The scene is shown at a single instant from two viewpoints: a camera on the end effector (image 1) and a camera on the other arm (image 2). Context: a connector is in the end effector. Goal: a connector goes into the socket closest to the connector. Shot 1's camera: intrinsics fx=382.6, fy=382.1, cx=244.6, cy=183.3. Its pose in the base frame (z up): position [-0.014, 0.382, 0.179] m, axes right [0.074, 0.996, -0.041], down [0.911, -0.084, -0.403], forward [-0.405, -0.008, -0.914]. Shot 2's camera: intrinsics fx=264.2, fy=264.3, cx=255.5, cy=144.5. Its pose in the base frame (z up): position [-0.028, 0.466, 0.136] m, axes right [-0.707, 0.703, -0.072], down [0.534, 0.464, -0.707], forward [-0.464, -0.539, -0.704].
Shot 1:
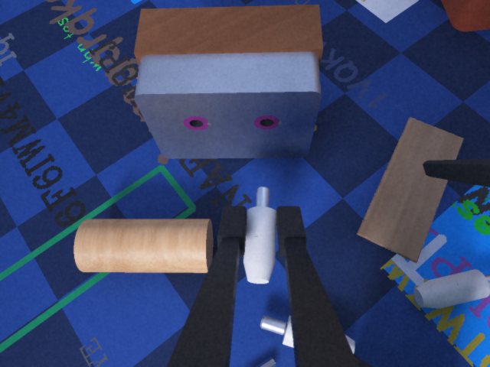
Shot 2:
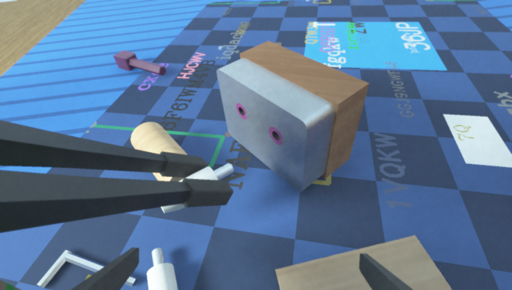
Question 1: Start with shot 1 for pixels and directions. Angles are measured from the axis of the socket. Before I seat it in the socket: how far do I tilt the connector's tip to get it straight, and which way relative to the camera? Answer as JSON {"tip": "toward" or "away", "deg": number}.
{"tip": "toward", "deg": 4}

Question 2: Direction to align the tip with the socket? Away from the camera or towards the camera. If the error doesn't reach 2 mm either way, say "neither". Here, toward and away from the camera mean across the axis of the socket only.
towards

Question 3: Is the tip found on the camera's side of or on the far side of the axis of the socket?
far side

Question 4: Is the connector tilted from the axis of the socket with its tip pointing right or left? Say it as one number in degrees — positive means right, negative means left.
3
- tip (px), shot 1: [263, 188]
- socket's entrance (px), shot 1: [266, 122]
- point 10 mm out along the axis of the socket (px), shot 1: [267, 142]
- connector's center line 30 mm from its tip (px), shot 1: [259, 257]
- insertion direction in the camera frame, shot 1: [0.01, -0.92, 0.40]
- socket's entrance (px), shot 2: [275, 135]
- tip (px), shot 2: [231, 167]
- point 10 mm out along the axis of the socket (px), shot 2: [262, 144]
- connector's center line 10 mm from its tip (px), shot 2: [215, 176]
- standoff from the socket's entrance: 30 mm
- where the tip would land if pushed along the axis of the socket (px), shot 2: [274, 139]
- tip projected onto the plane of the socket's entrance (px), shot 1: [262, 127]
